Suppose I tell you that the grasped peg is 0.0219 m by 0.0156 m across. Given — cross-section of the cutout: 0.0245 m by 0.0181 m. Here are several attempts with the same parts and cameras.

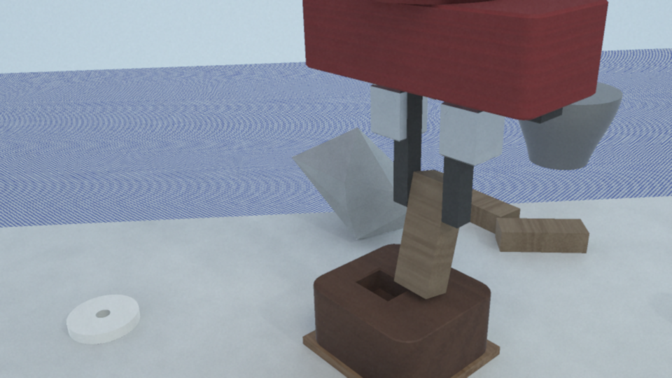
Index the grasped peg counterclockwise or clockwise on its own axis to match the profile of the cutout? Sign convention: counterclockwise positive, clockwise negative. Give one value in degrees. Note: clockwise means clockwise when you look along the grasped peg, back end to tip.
0.0
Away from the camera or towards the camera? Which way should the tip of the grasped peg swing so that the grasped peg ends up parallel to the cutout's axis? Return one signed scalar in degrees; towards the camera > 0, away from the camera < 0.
-8.3
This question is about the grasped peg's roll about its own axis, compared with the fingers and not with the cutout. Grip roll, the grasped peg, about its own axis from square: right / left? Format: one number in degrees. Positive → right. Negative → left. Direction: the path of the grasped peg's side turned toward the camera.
0.1
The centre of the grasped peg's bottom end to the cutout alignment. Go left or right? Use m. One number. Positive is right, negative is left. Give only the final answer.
-0.0185
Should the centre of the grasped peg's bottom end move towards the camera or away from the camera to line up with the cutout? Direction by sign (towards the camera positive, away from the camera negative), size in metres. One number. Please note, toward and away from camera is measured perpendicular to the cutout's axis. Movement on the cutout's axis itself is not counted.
-0.0067
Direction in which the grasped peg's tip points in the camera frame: [-0.14, 0.95, 0.28]

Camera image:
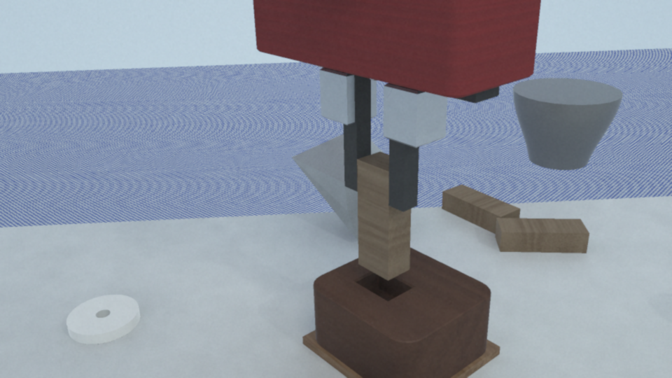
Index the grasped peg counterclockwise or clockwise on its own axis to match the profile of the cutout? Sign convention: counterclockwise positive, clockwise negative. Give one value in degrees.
0.0
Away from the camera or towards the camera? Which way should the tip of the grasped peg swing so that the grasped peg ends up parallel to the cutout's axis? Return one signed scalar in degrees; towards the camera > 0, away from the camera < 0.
0.0
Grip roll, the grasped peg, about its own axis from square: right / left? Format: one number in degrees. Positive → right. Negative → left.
0.0
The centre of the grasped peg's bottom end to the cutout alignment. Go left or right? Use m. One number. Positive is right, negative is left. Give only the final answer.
0.0000
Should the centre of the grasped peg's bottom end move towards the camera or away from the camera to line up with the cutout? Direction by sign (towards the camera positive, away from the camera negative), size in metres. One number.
0.0000
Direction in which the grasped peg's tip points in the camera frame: [0.03, 0.91, 0.40]

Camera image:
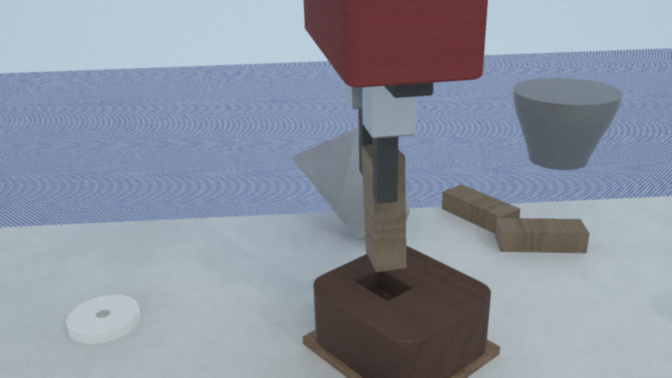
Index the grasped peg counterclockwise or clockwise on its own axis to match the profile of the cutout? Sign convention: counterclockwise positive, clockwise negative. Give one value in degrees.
29.3
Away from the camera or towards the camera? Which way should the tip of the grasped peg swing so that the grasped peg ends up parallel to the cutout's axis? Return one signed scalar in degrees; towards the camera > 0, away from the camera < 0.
-1.5
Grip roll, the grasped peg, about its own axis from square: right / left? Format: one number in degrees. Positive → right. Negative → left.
1.8
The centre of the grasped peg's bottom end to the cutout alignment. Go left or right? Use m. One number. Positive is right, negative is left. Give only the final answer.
-0.0009
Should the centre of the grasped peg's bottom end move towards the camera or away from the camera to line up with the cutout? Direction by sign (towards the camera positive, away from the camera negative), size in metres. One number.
-0.0021
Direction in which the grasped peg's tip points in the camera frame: [0.05, 0.92, 0.38]
